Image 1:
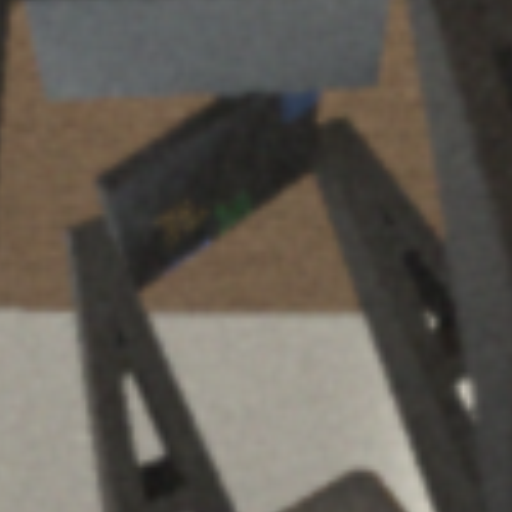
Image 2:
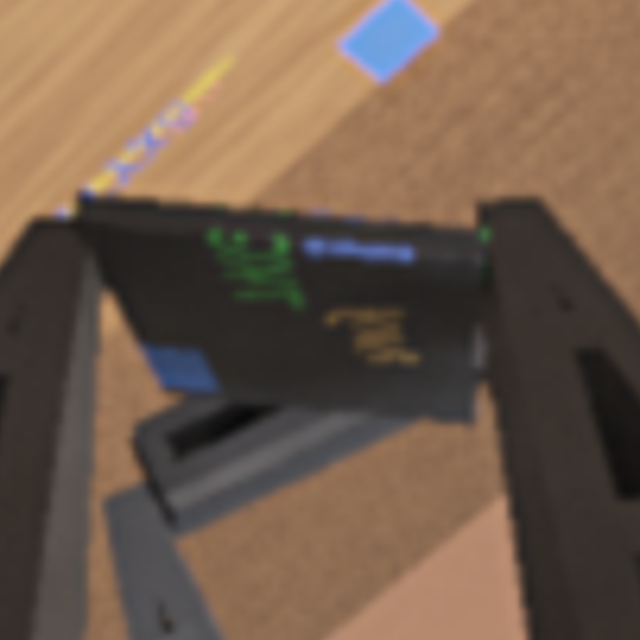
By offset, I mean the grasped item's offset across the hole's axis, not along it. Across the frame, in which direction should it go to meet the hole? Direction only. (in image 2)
left
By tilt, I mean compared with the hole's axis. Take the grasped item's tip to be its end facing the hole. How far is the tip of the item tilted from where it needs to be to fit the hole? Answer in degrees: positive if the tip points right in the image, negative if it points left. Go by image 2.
+6°
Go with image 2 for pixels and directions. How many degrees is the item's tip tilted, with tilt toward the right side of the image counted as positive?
6°
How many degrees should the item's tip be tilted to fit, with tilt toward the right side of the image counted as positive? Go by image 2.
-6°
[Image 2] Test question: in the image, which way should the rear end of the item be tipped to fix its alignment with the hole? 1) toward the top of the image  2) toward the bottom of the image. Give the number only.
2
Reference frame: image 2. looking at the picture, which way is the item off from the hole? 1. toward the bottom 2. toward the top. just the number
1
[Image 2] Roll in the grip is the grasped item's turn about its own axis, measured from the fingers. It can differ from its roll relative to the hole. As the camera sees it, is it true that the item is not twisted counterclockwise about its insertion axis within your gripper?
Yes
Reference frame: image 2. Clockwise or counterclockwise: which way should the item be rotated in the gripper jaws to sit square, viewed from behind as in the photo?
Counterclockwise
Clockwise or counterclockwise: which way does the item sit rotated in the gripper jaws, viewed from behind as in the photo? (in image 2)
Clockwise
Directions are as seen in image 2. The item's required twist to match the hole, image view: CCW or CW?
CCW
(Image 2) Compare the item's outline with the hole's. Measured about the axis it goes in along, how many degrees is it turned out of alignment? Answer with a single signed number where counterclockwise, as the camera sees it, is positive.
-34 degrees
